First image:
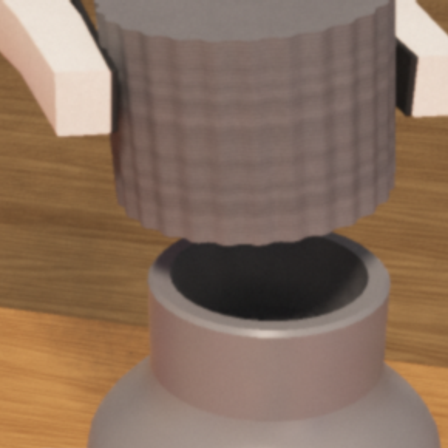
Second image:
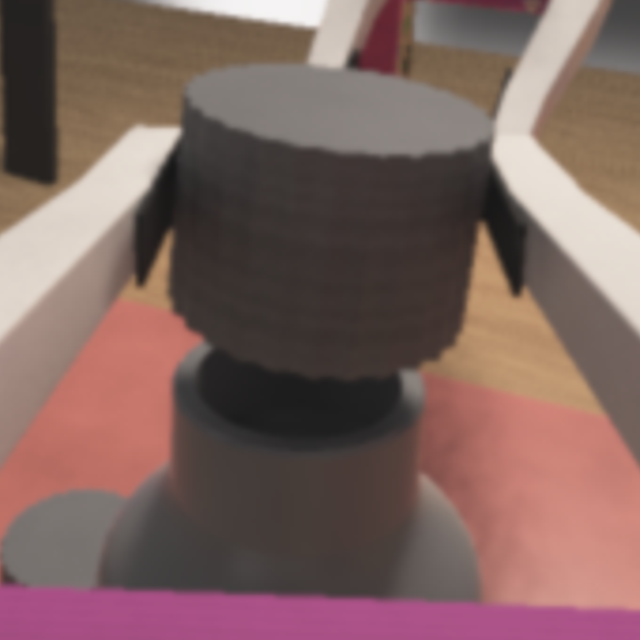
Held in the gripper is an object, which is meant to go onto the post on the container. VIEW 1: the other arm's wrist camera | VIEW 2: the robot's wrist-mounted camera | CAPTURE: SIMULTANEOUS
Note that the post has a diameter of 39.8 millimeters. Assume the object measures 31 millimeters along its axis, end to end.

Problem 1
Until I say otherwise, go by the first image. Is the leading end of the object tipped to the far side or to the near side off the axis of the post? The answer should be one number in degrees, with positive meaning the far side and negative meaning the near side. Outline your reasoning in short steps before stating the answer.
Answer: Leading end at (255, 182)
20 mm back along its center line: (248, 60)
If it were straight, that would be at (257, 60)
The difference has a component of 0.4 px to the near side
At about 2.2 px/mm, that's 0.4 / 2.2 = 0.2 mm
Its top leans asin(0.2 / 20) = 1° that way, so its leading end points to the far side
Answer: 1
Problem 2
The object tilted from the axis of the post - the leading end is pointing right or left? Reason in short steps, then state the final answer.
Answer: Leading end at (255, 182)
20 mm back along its center line: (248, 60)
If it were straight, that would be at (257, 60)
The difference has a component of 9.1 px left
At about 6.59 px/mm, that's 9.1 / 6.59 = 1.4 mm
Its top leans asin(1.4 / 20) = 4° that way, so its leading end points right
Answer: right
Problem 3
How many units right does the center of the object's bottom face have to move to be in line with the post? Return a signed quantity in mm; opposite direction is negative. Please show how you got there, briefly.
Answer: Leading end at (255, 182), post at (269, 272)
Gap along the axis ≈ 15.1 mm
Pushed straight on, it lands at (253, 266)
Its miss has a component of 16.0 px left
Scale that way ≈ 6.06 px/mm
Offset = 16.0 / 6.06 = 2.6 mm
Answer: 2.6
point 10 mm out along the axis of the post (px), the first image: (270, 216)
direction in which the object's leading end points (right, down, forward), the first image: [0.05, 0.84, 0.54]
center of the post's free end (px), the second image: (298, 377)
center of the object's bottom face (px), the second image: (315, 297)
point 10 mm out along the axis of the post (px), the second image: (301, 318)
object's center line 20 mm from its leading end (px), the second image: (330, 172)
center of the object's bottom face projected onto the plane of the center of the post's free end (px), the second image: (310, 387)
